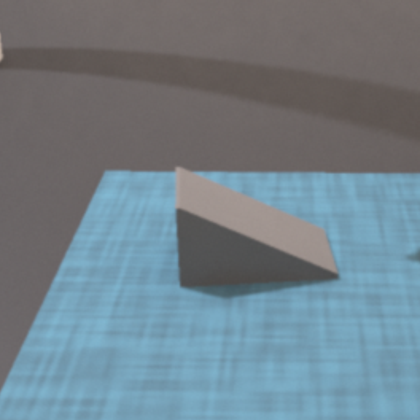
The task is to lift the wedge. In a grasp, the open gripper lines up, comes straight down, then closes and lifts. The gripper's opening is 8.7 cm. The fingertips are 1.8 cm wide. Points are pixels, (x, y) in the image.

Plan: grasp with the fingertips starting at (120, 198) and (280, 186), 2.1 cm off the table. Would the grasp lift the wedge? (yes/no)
no
